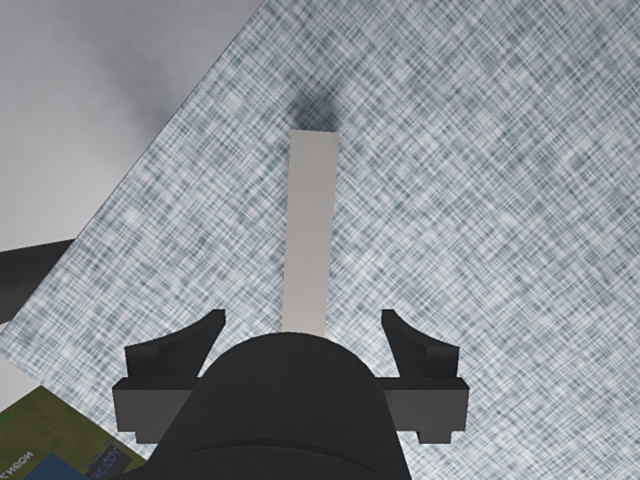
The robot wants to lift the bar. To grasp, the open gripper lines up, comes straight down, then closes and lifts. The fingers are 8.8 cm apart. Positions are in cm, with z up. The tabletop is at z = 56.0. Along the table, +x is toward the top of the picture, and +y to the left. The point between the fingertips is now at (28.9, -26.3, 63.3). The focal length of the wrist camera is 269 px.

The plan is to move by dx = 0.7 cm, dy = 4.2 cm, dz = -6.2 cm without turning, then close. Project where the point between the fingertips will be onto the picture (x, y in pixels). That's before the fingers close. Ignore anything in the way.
(254, 272)

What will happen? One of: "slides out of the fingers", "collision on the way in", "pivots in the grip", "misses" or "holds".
collision on the way in
